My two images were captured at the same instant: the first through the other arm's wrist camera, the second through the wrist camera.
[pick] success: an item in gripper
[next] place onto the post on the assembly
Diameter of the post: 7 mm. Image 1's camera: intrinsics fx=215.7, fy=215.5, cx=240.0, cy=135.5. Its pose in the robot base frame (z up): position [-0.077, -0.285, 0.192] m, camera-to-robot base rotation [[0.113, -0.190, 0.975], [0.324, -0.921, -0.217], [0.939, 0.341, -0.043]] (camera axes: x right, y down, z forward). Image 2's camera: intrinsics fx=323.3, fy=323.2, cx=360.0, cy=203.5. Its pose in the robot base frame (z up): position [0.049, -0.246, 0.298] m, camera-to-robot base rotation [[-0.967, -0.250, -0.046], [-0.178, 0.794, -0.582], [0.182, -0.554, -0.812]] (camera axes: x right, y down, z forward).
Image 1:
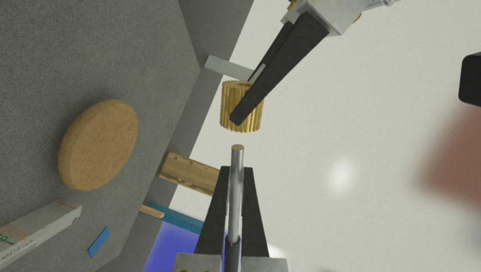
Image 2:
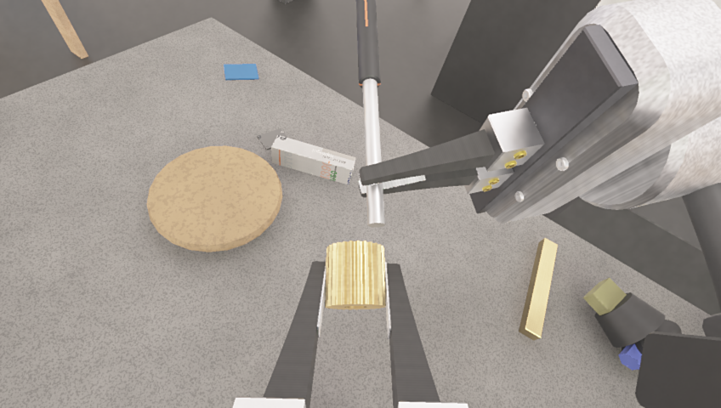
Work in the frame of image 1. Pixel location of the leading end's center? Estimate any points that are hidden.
(240, 124)
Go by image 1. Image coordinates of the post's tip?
(237, 147)
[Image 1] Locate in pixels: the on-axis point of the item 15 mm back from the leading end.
(242, 98)
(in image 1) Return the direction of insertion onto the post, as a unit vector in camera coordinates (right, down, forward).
[-0.06, 0.90, 0.43]
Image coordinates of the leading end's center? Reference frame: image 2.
(355, 248)
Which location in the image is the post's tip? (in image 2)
(376, 225)
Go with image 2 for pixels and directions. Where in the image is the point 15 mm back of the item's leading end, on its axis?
(355, 287)
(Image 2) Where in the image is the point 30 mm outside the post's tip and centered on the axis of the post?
(380, 302)
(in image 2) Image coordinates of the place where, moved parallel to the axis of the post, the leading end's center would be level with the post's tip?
(354, 225)
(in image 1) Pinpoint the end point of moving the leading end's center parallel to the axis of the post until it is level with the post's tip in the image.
(239, 139)
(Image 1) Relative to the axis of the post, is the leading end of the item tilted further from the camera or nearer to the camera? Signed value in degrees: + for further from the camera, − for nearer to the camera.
-1.0
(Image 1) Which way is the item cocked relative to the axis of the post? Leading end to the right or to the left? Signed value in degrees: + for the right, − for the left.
-2.7
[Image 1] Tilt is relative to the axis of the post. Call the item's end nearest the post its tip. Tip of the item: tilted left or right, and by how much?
Left by 2.7°
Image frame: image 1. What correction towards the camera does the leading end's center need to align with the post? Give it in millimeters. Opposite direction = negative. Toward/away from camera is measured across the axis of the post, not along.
8.8
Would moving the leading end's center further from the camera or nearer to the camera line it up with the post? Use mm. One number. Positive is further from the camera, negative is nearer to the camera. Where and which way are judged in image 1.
-8.8
